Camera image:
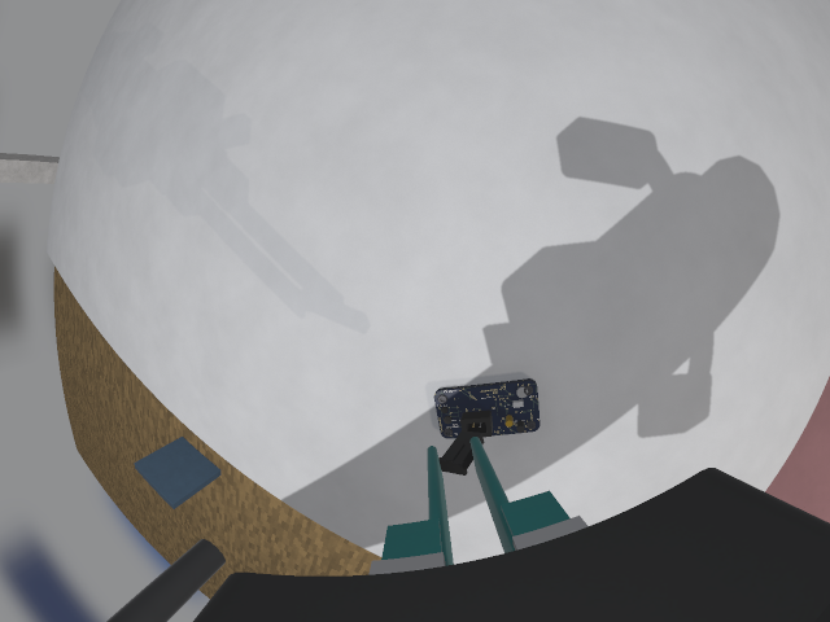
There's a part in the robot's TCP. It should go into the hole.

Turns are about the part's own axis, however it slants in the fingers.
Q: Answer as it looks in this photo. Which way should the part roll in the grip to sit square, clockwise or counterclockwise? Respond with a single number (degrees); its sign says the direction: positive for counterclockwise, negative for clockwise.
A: -7
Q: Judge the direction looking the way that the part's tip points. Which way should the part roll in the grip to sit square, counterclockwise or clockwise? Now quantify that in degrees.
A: Clockwise, 7°
